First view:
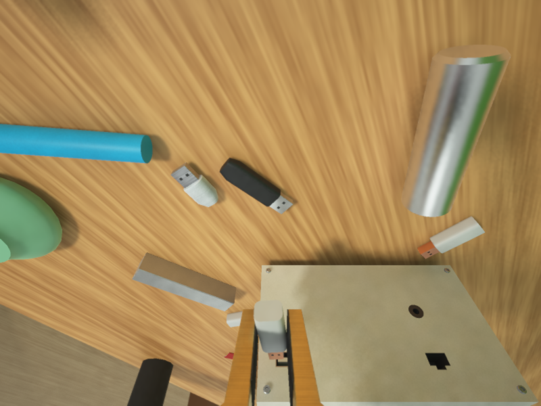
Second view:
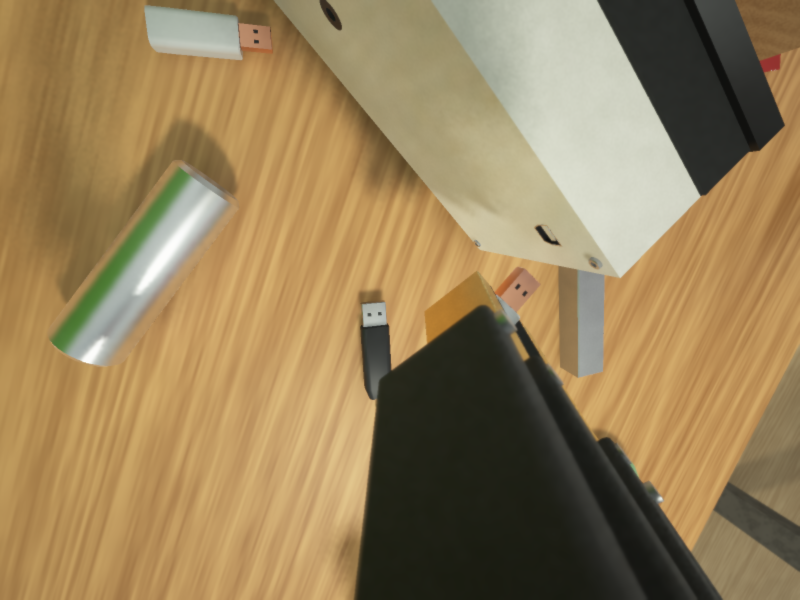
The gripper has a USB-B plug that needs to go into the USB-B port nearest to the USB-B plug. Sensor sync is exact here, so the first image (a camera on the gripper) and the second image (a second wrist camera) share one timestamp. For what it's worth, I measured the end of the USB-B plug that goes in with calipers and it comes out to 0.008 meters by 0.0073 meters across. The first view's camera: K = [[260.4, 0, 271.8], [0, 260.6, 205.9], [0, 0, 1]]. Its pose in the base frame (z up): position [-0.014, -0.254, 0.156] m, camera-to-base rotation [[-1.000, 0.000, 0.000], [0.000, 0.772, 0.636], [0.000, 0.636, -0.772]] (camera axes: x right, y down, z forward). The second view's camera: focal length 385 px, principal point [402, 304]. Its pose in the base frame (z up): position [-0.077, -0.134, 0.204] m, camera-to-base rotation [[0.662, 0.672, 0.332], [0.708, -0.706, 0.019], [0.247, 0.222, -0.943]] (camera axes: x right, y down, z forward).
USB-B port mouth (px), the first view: [283, 359]
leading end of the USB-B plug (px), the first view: [276, 352]
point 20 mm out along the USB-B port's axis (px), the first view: [284, 344]
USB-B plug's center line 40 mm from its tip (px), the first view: [268, 314]
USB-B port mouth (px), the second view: [546, 235]
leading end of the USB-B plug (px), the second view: [527, 274]
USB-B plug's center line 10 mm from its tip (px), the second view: [506, 298]
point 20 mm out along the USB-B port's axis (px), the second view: [503, 278]
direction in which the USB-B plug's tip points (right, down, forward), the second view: [0.65, -0.76, -0.05]
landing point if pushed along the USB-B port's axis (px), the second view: [556, 244]
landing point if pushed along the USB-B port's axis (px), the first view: [276, 361]

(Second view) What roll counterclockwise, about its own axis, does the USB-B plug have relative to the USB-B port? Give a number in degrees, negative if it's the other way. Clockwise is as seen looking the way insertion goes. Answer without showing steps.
0

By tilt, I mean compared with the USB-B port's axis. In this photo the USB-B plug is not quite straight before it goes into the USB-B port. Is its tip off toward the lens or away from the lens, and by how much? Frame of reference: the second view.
Toward the lens, 5°

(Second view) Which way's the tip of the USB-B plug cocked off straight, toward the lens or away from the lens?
Toward

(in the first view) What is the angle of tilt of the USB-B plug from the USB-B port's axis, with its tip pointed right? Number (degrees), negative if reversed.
+6

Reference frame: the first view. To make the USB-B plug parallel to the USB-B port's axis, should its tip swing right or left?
left
